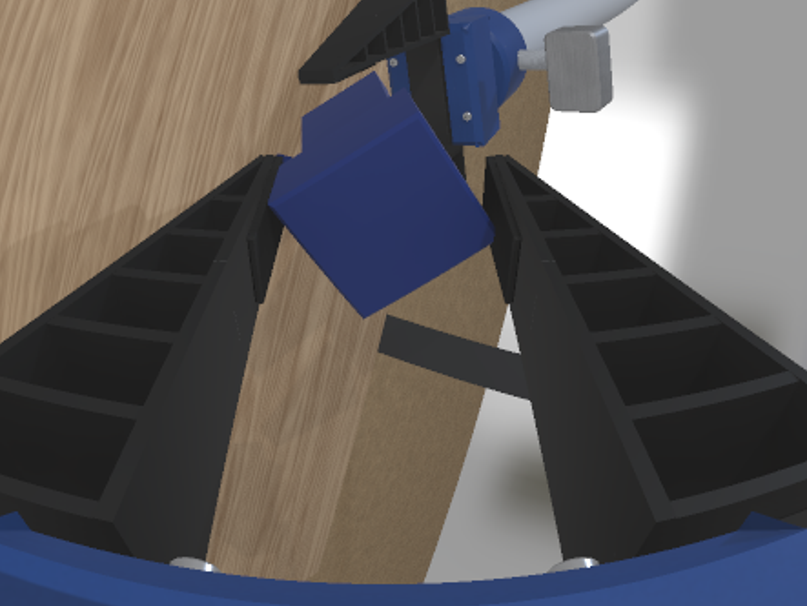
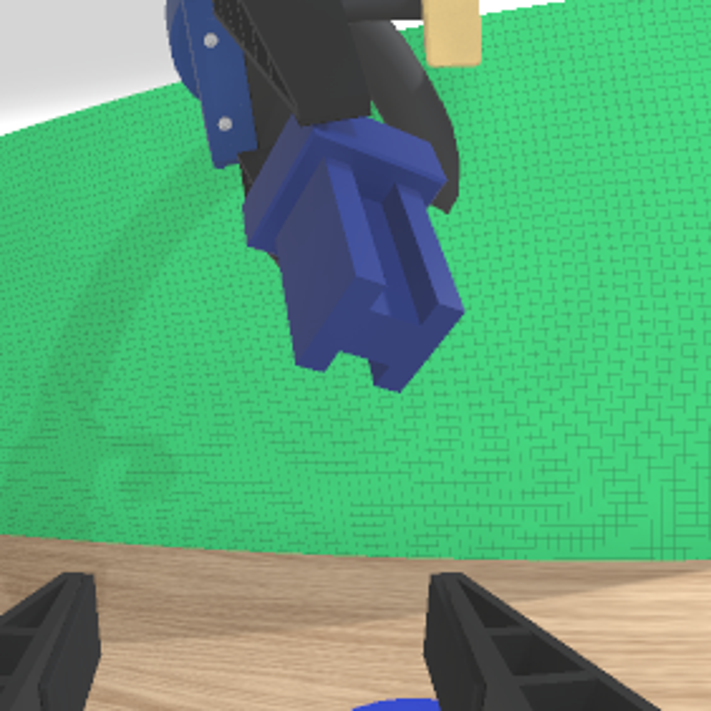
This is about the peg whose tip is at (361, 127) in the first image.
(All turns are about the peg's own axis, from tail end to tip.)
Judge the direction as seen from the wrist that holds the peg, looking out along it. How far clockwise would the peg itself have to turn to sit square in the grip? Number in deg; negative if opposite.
32

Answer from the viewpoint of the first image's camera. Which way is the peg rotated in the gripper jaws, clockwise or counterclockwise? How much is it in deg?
counterclockwise, 32°

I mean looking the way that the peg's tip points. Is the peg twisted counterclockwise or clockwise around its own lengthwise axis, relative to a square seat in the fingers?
counterclockwise

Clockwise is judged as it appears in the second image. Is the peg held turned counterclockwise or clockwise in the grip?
clockwise
